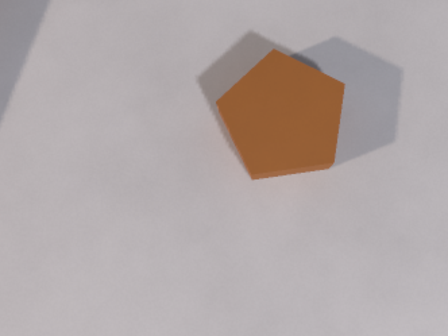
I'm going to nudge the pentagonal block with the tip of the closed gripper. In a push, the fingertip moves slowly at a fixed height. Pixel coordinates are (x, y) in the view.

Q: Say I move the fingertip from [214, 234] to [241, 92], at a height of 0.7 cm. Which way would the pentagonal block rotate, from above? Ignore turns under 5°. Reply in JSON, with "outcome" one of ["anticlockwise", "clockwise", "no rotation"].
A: {"outcome": "clockwise"}

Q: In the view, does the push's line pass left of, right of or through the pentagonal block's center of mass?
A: Left of it

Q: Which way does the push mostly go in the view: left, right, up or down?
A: up
